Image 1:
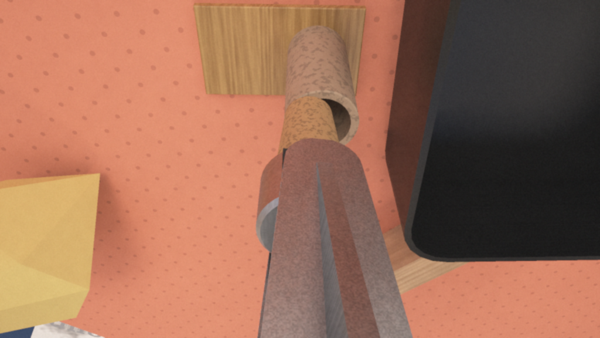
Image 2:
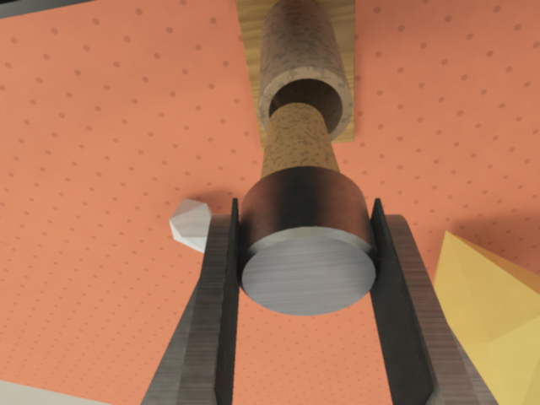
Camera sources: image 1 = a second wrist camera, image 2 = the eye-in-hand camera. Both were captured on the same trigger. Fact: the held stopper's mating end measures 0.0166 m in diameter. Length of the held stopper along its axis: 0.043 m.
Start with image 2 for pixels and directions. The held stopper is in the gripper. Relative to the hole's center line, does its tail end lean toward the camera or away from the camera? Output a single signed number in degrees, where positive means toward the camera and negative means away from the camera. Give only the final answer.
0
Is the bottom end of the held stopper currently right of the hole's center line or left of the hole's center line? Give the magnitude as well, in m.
0.003 m left
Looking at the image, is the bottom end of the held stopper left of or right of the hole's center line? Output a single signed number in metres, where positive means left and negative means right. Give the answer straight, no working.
0.003
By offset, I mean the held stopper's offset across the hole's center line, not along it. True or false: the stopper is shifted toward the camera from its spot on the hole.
False
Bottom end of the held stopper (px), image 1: x=308, y=116
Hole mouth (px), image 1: x=321, y=123
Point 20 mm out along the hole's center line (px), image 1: x=324, y=169
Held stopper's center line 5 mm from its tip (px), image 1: x=308, y=126
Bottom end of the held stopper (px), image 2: x=296, y=127
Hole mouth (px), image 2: x=305, y=112
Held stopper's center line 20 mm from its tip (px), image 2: x=300, y=184
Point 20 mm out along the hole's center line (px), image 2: x=311, y=167
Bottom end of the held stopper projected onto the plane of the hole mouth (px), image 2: x=296, y=127
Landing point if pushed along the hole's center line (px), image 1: x=308, y=116
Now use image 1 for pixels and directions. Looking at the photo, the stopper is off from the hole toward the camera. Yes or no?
Yes
